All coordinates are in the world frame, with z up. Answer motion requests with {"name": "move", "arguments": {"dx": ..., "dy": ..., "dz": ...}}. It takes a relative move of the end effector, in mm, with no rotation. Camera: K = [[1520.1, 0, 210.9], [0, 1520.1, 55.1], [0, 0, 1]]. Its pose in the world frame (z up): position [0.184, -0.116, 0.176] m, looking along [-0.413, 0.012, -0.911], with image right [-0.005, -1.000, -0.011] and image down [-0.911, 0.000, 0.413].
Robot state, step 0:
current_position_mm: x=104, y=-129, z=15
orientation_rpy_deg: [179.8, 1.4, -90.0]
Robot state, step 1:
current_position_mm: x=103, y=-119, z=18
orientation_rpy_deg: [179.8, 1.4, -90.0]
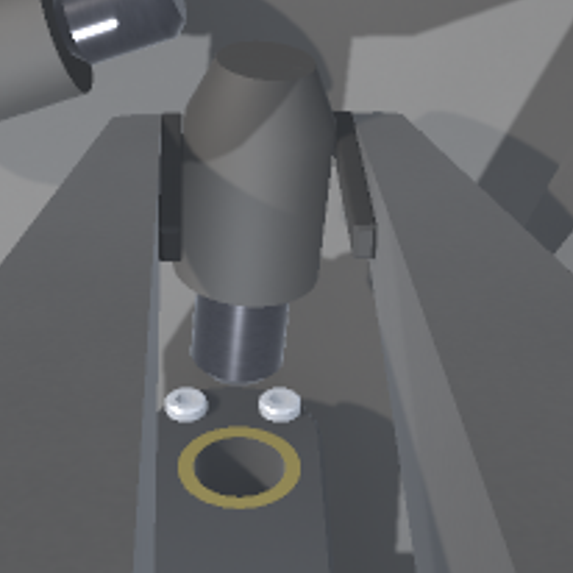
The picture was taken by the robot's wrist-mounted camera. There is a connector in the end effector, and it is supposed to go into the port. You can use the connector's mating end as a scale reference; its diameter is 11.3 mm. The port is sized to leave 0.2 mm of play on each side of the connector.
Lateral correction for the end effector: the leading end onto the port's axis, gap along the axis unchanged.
{"name": "move", "arguments": {"dx": 0, "dy": 0, "dz": -2}}
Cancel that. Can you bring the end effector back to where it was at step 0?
{"name": "move", "arguments": {"dx": 1, "dy": -10, "dz": -3}}
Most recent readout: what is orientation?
[179.8, 1.4, -90.0]
